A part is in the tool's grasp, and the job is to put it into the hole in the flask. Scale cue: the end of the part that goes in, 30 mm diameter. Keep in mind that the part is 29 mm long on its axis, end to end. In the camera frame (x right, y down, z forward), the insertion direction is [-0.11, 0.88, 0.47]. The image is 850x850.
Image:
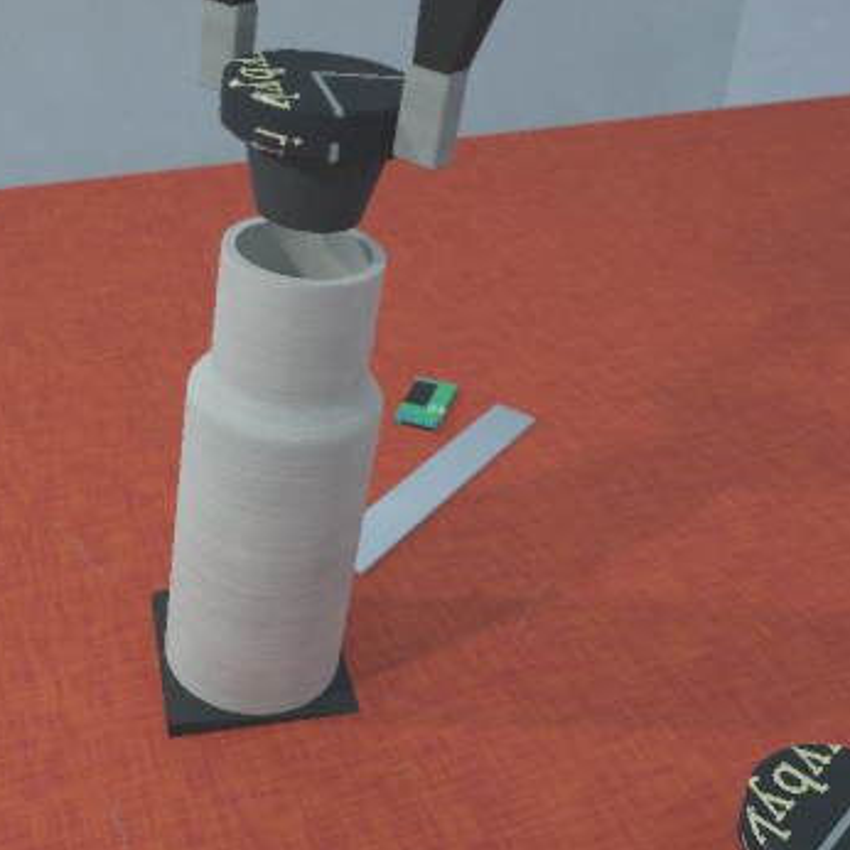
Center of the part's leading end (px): (308, 210)
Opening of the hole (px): (304, 248)
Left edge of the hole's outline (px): (235, 239)
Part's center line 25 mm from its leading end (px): (323, 98)
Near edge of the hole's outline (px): (300, 278)
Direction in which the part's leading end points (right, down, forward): [-0.11, 0.88, 0.47]
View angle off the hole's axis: 66°
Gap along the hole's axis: 8.9 mm
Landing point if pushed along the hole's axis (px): (303, 248)
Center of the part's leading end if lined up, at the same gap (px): (309, 210)
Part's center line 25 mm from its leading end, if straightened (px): (323, 98)
